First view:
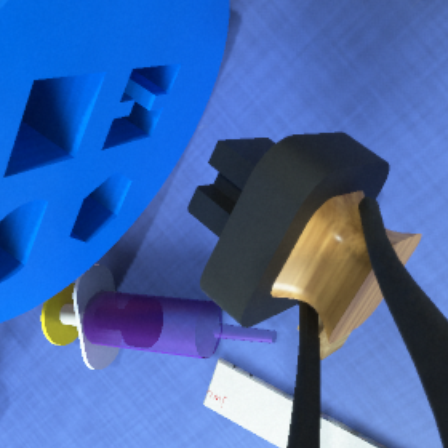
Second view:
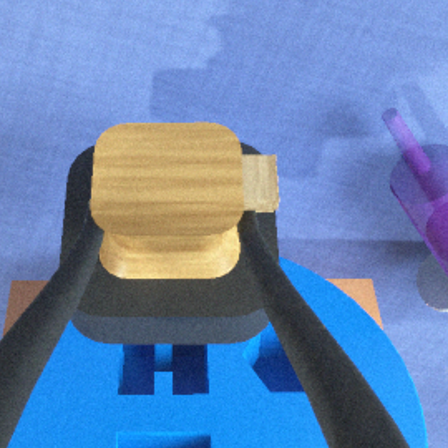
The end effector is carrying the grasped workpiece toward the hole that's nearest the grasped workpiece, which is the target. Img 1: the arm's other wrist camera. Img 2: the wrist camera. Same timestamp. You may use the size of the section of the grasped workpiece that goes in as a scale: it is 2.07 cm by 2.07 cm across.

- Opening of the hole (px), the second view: x=163, y=355
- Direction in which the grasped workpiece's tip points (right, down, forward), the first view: [-0.74, -0.58, 0.34]
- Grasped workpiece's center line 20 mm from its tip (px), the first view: x=283, y=216

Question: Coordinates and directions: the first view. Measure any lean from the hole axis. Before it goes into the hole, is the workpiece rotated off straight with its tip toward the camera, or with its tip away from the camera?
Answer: It's rotated with its tip away from the camera.
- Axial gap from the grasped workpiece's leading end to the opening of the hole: 28.5 mm
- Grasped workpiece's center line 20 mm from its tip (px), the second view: x=170, y=248
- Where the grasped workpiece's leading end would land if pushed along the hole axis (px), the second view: x=172, y=356

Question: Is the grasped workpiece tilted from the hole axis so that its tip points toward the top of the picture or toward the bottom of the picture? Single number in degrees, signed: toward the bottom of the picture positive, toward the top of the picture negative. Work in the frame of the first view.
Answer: -4

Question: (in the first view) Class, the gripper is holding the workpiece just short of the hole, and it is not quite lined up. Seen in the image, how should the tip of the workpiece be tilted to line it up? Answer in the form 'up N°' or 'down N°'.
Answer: down 4°
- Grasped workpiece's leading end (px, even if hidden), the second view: x=172, y=289
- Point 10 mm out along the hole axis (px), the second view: x=163, y=333
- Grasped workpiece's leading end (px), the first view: x=226, y=171
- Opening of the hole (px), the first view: x=142, y=105

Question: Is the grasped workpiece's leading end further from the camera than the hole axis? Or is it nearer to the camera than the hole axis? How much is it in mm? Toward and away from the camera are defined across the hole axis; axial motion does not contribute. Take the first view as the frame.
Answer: 0.6 mm further
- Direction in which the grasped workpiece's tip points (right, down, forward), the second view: [0.03, 0.58, 0.81]
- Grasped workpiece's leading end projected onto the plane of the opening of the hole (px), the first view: x=139, y=113

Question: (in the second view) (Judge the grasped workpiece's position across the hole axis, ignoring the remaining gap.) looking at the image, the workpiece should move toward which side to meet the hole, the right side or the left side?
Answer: the left side
